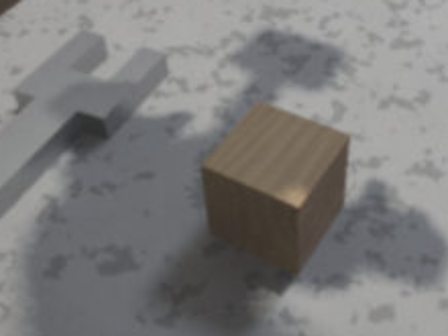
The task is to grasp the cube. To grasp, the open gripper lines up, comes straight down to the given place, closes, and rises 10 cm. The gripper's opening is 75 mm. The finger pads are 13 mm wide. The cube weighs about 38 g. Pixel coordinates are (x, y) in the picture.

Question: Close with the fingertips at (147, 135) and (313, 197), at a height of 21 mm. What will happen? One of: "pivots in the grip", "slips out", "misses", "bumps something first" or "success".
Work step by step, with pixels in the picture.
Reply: Way in: a finger hits the cube at (323, 152).
Answer: bumps something first
